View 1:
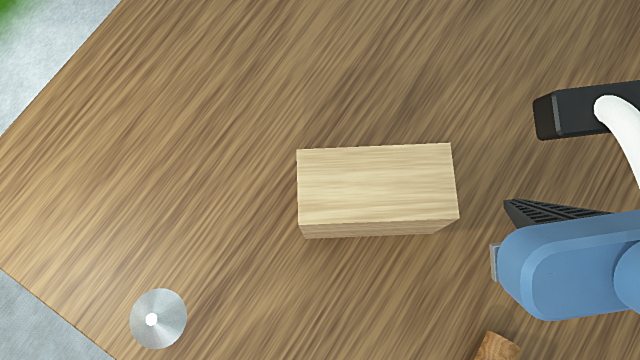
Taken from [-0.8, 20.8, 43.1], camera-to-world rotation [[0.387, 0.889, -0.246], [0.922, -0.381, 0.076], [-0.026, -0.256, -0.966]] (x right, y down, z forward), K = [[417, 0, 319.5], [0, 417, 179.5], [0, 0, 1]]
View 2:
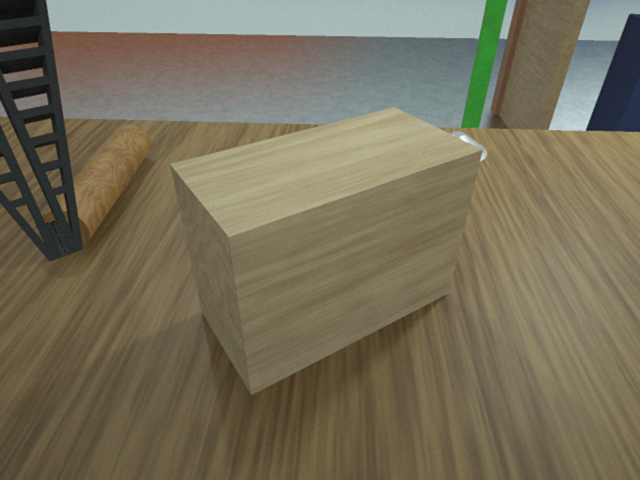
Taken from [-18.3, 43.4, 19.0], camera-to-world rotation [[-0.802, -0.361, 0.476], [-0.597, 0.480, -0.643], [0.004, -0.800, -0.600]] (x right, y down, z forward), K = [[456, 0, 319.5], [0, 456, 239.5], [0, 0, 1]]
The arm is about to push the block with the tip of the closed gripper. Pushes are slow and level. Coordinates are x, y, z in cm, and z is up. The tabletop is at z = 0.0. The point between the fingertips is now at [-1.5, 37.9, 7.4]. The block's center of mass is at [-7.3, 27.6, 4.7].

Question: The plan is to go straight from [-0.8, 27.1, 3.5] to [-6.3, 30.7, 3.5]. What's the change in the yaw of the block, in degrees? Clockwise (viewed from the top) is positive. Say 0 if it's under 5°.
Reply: -26
